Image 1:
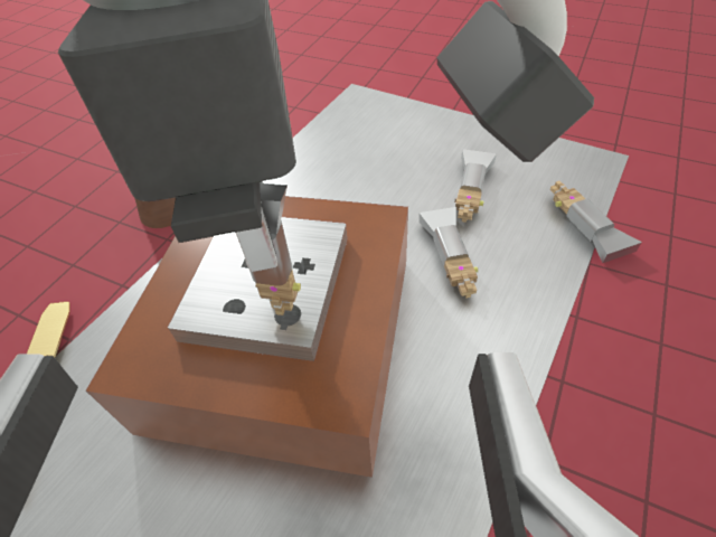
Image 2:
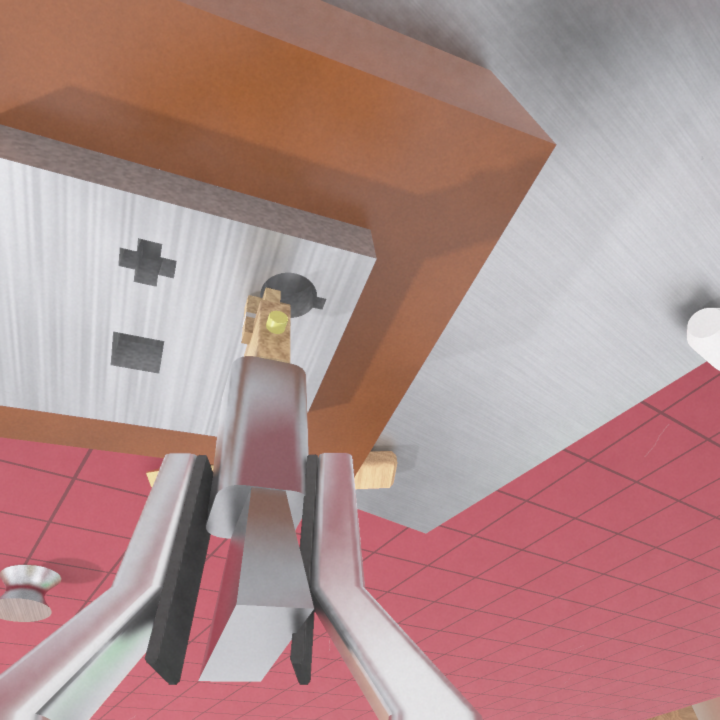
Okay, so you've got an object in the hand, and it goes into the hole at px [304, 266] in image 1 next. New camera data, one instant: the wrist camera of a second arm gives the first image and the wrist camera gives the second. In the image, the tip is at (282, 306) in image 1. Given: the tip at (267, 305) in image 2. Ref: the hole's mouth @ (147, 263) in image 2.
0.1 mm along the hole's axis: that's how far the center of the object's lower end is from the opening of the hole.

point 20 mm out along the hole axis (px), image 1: (298, 237)
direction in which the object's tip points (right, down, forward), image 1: [0.05, 0.64, 0.76]
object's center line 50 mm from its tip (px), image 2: (257, 511)
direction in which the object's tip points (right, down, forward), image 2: [-0.09, -0.69, 0.72]
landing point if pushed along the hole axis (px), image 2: (267, 304)
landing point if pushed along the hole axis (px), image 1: (282, 307)
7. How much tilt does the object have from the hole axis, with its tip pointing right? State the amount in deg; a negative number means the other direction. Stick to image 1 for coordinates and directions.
0
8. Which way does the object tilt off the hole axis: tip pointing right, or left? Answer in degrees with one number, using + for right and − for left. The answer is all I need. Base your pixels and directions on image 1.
0
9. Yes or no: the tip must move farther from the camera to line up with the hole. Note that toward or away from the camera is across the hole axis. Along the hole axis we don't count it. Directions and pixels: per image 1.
yes
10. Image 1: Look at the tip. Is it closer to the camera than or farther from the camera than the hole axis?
closer
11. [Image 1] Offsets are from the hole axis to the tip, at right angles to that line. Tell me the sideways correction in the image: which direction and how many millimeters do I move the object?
Right, 14.2 mm
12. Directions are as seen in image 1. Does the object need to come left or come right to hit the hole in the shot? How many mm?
Right, 14.2 mm
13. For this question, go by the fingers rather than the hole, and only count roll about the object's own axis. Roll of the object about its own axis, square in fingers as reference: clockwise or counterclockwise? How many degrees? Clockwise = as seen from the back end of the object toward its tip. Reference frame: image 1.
clockwise, 21°
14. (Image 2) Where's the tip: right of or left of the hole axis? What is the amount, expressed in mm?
right, 25.0 mm
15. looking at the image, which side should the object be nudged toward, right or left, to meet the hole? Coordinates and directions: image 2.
left
